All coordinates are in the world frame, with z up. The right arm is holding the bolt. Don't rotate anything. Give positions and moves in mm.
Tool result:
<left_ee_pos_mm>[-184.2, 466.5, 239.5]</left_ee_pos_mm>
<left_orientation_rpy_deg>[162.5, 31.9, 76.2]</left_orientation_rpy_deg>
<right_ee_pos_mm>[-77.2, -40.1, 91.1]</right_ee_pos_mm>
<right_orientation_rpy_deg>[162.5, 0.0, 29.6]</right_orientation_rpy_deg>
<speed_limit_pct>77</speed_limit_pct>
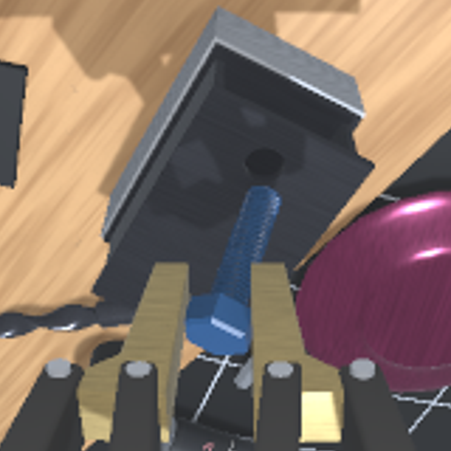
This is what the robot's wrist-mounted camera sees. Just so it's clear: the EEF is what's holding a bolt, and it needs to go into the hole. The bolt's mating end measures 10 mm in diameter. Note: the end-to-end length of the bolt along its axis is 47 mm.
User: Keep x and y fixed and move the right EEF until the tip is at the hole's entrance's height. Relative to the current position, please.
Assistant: [0.0, 0.0, -7.3]

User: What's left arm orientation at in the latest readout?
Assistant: [162.5, 31.9, 76.2]

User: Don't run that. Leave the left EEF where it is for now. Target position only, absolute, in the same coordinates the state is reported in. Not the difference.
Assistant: [-184.2, 466.5, 239.5]
